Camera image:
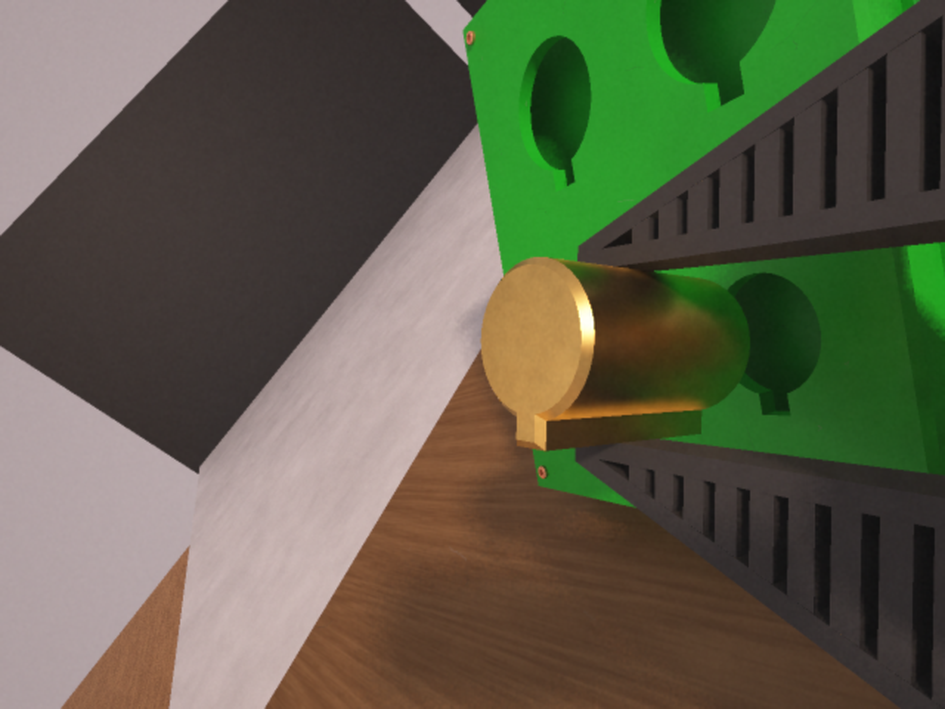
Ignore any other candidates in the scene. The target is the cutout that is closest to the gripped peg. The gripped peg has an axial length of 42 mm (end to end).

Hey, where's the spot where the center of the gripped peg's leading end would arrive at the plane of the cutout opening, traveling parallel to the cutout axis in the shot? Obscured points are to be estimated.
[763, 330]
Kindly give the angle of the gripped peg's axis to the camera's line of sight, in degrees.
34.5°
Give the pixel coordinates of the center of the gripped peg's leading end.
[691, 344]
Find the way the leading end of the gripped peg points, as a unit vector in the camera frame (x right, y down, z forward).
[0.80, 0.01, 0.60]
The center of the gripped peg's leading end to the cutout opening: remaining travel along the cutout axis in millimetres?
20 mm
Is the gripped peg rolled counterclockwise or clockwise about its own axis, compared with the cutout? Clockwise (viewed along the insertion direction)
clockwise
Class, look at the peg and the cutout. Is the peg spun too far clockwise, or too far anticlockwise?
clockwise
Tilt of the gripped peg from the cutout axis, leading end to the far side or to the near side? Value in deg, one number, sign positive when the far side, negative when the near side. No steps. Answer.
11.5
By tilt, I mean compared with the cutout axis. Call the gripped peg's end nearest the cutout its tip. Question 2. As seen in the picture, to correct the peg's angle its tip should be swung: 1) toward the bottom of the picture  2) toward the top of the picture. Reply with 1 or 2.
2
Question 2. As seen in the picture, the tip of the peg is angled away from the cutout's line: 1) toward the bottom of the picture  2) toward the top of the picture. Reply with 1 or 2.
1
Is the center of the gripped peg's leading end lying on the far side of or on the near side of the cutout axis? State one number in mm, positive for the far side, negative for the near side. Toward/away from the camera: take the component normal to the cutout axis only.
0
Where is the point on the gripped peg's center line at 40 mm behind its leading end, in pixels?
[534, 339]
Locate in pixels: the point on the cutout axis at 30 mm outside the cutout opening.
[651, 357]
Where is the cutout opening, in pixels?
[763, 334]
